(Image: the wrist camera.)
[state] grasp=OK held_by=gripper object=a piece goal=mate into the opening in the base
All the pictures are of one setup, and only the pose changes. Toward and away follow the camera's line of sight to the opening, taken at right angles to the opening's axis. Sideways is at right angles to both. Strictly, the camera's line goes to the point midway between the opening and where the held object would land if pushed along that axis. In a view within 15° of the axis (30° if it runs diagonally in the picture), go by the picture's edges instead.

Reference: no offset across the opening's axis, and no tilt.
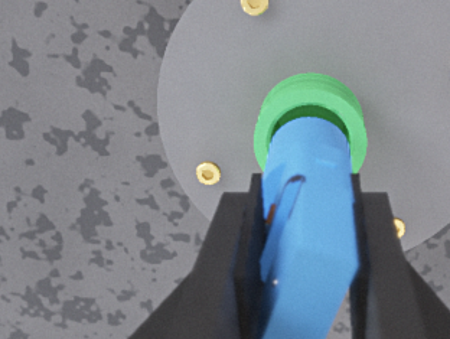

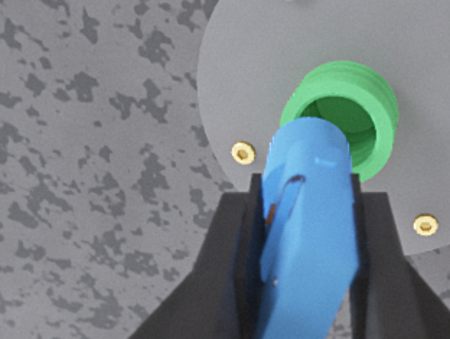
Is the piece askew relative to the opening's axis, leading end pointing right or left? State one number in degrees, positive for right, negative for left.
-9

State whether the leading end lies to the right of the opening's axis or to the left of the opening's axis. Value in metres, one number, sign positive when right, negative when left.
-0.003

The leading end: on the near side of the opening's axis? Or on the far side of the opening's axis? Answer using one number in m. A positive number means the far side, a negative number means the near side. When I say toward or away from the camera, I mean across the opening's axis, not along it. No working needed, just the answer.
0.004

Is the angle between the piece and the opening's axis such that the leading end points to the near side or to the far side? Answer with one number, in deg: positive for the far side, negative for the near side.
8

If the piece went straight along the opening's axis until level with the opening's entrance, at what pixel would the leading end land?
(312, 143)

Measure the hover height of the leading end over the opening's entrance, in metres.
0.003

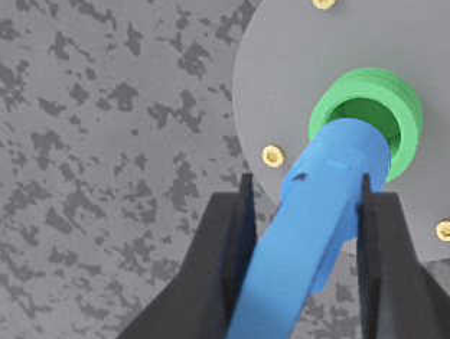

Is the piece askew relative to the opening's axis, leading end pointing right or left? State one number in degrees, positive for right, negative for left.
0

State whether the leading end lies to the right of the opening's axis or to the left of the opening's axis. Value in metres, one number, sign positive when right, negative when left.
0.000

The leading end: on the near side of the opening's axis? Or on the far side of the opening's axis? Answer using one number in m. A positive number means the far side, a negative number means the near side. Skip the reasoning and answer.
0.000

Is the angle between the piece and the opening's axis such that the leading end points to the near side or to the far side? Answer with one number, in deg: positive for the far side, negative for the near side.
0

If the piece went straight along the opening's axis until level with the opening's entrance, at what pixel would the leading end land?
(361, 136)

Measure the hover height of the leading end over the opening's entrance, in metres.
0.008

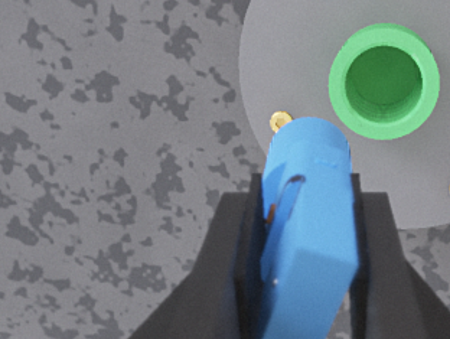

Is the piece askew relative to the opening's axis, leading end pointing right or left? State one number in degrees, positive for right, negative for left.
-6

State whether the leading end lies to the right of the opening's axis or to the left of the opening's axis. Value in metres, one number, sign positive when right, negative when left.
-0.014

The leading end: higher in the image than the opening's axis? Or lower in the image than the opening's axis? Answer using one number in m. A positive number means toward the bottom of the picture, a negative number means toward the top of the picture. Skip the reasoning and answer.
0.010

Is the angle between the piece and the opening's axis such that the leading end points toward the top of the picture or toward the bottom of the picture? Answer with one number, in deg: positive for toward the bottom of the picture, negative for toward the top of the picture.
-5

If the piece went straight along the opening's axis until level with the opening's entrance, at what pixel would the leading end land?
(317, 132)

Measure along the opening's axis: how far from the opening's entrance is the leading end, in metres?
Can't tell exactly when looking along the axis: about 0.009 to 0.022 m. A side view would settle it.

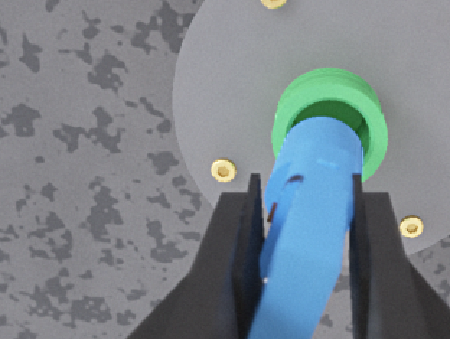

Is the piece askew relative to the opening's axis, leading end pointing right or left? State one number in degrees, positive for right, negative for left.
5

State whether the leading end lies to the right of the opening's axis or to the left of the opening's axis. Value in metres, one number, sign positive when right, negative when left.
-0.001

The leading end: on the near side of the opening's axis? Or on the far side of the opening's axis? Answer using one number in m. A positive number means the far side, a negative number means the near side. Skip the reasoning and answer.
0.001

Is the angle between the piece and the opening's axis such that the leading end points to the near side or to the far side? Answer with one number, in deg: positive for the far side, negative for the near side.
0

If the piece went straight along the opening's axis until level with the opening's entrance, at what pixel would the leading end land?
(324, 147)

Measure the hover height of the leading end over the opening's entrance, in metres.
0.001

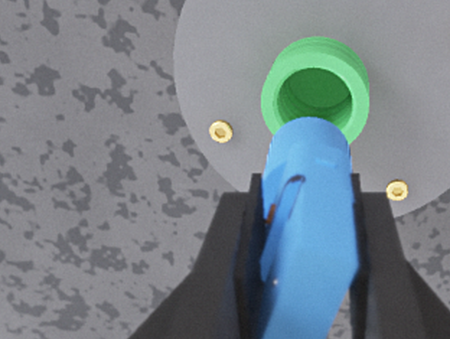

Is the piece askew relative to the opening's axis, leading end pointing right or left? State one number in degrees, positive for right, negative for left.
-3

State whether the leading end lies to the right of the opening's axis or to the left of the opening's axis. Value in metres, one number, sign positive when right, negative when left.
0.001

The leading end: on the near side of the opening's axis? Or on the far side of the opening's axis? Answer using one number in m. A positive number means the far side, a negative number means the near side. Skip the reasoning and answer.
0.004

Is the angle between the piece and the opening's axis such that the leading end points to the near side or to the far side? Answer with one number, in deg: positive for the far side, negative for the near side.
4

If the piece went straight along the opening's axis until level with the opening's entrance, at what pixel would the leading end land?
(314, 125)

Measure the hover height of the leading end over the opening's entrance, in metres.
0.012

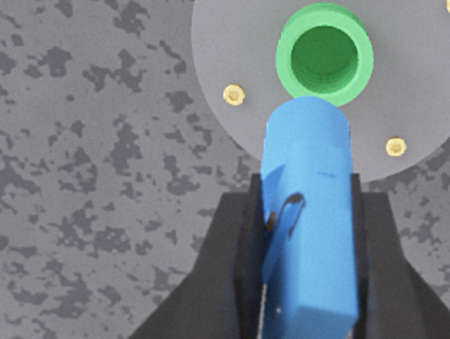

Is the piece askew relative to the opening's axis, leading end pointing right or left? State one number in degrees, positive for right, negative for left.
-1

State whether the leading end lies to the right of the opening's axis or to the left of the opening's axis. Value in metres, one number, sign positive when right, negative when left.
-0.003

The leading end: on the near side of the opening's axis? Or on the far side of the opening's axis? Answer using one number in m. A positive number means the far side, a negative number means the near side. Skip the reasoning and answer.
0.004

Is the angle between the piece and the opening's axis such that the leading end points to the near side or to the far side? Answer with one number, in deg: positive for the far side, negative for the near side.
-13

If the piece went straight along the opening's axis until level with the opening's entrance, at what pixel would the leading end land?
(311, 79)

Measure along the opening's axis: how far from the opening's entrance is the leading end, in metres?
Can't tell exactly when looking along the axis: about 0.027 to 0.042 m. A side view would settle it.

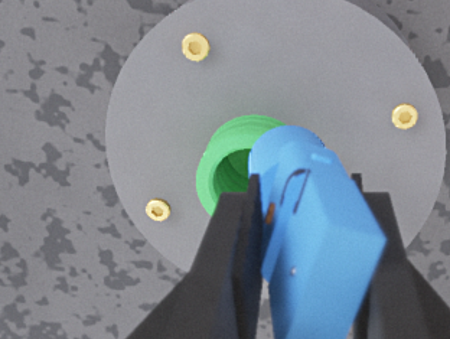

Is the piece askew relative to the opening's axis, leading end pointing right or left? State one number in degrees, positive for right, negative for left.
-7

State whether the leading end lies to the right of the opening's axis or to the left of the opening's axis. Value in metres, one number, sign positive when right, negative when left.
0.006

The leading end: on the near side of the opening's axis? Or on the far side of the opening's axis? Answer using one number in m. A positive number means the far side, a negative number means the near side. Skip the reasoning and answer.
-0.008

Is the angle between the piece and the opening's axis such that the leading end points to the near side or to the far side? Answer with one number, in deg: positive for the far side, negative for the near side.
6

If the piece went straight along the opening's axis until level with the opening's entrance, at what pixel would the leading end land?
(287, 156)

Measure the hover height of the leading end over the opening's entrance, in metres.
0.001
